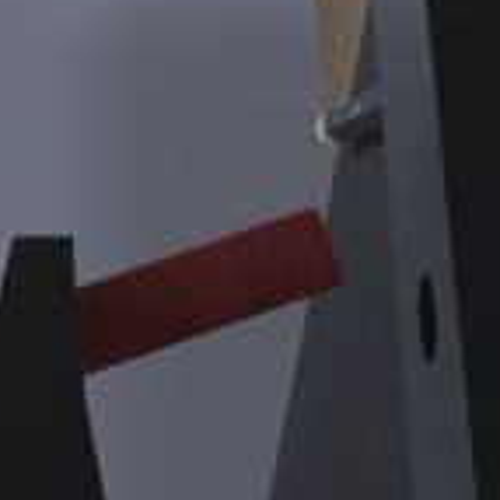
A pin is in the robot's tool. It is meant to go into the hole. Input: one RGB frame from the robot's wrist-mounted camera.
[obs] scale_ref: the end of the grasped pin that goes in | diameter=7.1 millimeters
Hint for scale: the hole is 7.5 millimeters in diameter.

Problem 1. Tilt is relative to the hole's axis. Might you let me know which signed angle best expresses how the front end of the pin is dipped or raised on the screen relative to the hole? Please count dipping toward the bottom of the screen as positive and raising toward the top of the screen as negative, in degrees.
-19°
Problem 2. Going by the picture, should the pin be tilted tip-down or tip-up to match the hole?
tip-down
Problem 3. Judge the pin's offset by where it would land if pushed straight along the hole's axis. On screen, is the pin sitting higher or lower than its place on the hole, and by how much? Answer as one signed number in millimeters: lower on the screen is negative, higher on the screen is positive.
+6.0 mm
